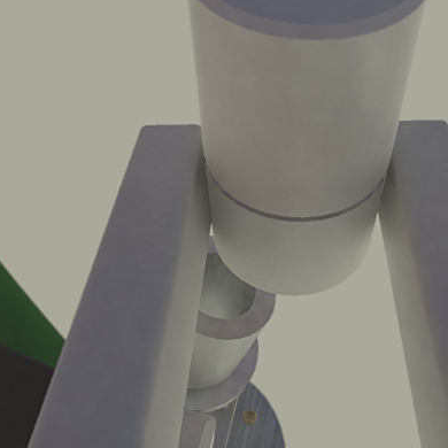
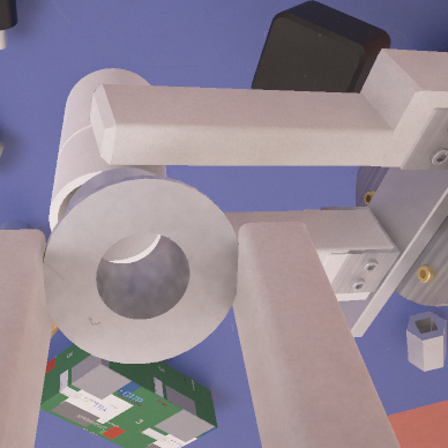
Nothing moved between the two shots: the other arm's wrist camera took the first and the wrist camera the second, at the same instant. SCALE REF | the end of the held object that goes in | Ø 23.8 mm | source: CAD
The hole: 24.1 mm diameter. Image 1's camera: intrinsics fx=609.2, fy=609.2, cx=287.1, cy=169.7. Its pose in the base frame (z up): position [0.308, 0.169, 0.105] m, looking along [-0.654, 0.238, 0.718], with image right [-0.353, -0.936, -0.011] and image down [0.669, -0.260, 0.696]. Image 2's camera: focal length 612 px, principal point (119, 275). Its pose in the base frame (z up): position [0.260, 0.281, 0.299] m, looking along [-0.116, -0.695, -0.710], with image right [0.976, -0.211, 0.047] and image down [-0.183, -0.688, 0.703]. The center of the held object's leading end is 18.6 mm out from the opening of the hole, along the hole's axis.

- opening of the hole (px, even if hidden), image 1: (292, 225)
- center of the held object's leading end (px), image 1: (219, 284)
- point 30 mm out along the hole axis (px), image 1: (287, 306)
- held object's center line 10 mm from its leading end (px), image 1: (205, 310)
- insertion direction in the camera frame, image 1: [0.03, -0.65, -0.76]
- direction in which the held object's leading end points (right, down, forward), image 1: [0.37, -0.66, -0.65]
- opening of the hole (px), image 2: (109, 222)
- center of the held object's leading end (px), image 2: (124, 227)
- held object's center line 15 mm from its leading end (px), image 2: (135, 256)
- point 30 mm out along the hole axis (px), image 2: (106, 317)
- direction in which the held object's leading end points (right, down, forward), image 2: [-0.12, -0.40, 0.91]
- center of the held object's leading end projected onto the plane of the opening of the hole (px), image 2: (124, 173)
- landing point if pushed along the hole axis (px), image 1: (214, 230)

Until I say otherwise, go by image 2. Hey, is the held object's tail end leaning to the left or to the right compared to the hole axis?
right

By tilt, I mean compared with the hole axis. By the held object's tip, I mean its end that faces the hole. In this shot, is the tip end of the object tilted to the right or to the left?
It's tilted to the left.

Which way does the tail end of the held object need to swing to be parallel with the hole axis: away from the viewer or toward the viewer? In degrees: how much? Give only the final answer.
19.5° away

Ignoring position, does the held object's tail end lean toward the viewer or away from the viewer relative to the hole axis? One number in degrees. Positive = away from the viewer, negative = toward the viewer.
-19.5

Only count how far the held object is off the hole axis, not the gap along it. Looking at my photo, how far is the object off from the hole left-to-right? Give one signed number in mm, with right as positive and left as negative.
+3.1 mm

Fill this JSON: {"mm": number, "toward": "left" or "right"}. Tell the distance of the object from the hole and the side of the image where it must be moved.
{"mm": 3.1, "toward": "left"}

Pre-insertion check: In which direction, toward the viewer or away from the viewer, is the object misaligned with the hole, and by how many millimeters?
Toward the viewer, 13.3 mm
